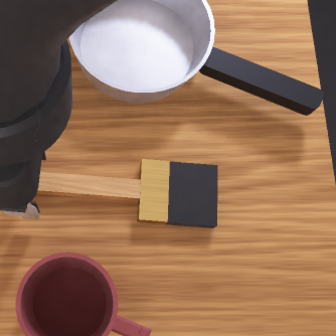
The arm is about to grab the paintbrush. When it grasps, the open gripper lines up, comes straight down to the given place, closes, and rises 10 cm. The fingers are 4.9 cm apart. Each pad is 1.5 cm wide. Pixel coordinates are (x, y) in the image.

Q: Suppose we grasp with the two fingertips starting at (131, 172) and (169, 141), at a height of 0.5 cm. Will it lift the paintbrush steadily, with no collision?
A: No
